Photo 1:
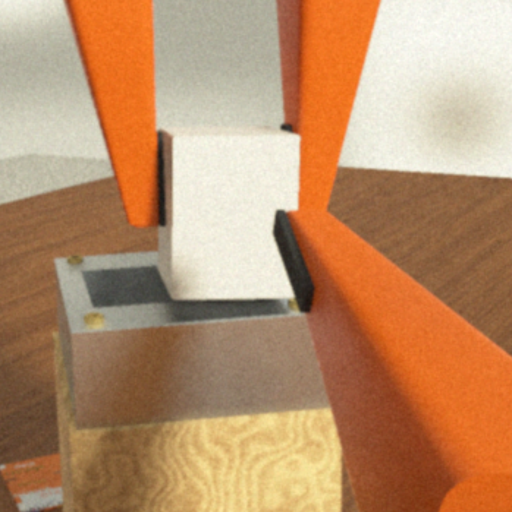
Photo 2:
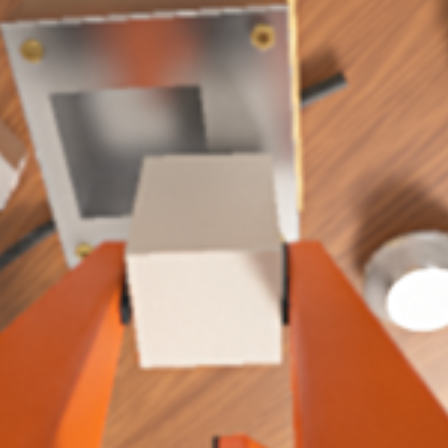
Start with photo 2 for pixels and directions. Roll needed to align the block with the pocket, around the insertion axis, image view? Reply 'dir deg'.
ccw 4
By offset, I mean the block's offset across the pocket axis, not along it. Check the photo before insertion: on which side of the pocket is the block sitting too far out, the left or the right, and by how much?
The right, 18 mm
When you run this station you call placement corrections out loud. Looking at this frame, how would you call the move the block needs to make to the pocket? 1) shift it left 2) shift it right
1
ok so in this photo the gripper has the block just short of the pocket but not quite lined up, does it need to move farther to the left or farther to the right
farther to the left
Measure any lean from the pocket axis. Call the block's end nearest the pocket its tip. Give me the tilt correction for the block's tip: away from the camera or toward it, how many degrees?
Toward the camera, 2°
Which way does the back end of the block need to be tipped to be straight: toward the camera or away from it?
The back end needs to be tipped away from the camera.
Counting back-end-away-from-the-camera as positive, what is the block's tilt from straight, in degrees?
-2 degrees
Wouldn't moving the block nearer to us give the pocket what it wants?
Yes
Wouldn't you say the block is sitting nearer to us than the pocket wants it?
No
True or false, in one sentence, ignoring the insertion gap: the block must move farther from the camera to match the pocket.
False, it must not move farther from the camera.
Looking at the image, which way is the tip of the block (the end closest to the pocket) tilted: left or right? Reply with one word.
left
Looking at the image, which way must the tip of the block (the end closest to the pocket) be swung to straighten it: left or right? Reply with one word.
right
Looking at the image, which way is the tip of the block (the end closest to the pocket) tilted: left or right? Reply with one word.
left
